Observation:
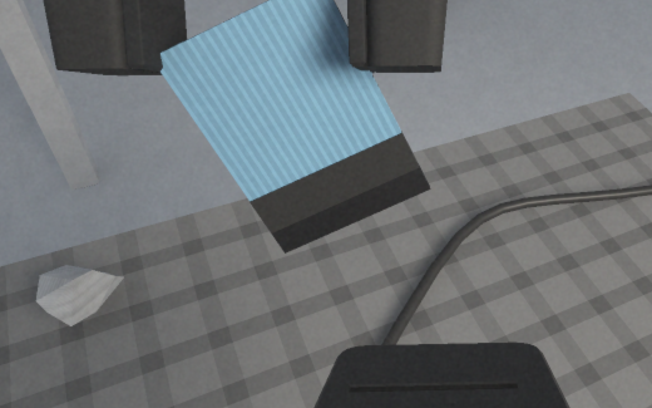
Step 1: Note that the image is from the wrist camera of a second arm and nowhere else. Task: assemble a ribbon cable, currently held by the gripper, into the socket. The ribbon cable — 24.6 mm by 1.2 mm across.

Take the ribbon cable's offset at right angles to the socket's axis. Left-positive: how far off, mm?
11 mm
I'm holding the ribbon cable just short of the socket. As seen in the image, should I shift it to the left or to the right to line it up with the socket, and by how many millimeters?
To the right, 11 mm
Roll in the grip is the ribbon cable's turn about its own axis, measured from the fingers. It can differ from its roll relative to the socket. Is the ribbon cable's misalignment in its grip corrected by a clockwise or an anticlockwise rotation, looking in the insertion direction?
Clockwise
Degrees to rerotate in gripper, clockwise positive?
+5°
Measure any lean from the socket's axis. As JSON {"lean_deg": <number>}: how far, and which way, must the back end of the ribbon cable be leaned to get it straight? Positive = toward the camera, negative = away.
{"lean_deg": -23}
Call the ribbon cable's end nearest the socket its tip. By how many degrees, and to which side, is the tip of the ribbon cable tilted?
25° to the right
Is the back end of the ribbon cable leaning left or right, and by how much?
Left, 25°
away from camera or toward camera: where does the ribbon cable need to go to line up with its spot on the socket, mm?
toward camera, 3 mm
